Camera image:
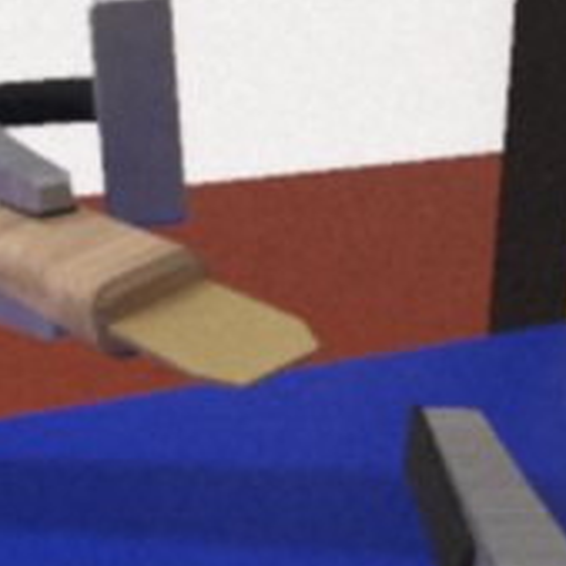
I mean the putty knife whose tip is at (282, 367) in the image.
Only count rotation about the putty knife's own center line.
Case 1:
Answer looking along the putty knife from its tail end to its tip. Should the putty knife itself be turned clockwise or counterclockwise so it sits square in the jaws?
Counterclockwise
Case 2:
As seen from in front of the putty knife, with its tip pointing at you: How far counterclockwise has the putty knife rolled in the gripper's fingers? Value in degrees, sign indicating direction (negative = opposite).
13
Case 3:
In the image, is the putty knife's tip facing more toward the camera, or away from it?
Toward
